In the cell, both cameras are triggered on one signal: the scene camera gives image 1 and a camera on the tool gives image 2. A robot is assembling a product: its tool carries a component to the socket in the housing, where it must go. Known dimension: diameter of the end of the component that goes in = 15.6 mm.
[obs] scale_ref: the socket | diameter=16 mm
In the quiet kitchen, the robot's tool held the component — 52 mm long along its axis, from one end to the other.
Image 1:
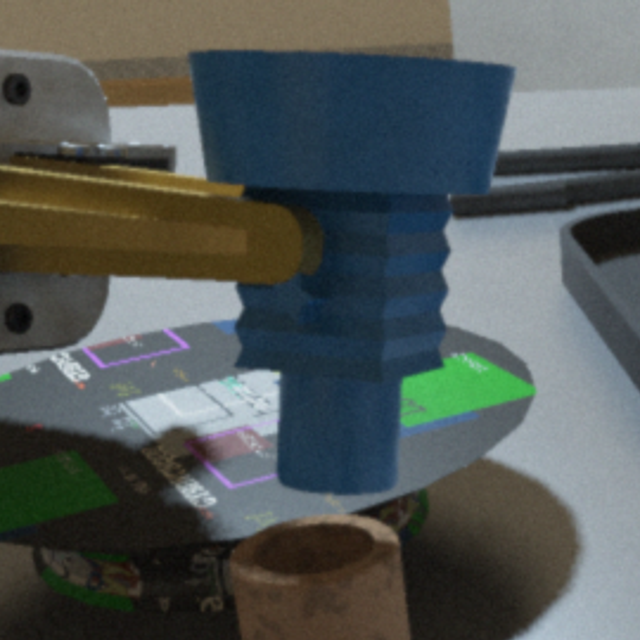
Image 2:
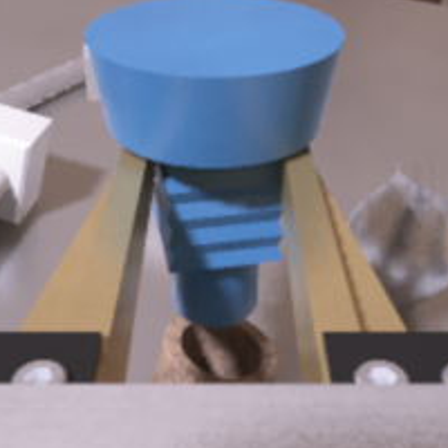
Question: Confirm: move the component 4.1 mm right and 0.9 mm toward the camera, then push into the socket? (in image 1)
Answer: No. That move goes the wrong way. Tilt the component's top 9° left and 11° toward the camera, pivoting on its lower end. Shift the component 4.1 mm left and 0.9 mm toward the camera. Then guide it straight in.
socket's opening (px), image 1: [313, 548]
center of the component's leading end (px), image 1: [337, 483]
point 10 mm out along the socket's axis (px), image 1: [304, 477]
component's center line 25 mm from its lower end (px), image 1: [344, 287]
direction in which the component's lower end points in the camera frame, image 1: [-0.04, 0.97, 0.24]
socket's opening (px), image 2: [222, 347]
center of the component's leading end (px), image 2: [215, 301]
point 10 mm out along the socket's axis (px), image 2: [235, 306]
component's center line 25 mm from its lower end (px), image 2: [215, 183]
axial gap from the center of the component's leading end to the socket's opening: 8.2 mm
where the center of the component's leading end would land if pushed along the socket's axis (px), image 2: [205, 335]
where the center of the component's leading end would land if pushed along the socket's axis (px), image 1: [344, 541]
